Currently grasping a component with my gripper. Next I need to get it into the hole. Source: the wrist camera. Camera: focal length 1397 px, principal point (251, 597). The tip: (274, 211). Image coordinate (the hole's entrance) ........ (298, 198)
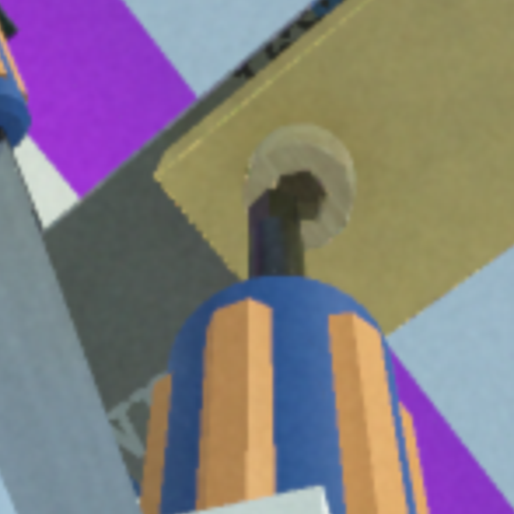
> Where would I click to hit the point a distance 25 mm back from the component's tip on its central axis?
(277, 298)
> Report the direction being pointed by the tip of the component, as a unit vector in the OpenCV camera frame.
[0.00, -0.61, 0.79]
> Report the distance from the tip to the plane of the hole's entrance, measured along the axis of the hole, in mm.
7.8
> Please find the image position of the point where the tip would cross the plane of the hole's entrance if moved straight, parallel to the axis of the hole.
(278, 193)
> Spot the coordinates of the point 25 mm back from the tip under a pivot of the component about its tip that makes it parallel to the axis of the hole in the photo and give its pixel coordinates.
(262, 279)
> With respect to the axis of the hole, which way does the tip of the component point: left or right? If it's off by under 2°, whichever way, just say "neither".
Left
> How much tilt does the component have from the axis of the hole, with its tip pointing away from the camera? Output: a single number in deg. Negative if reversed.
-4.4
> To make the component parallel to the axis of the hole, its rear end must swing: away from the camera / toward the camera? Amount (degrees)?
4.4° toward
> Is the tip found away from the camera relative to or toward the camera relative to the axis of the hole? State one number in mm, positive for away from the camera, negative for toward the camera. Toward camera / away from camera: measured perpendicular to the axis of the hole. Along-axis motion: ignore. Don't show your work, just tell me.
-0.2
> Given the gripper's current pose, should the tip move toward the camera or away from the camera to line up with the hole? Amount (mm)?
0.2 mm away
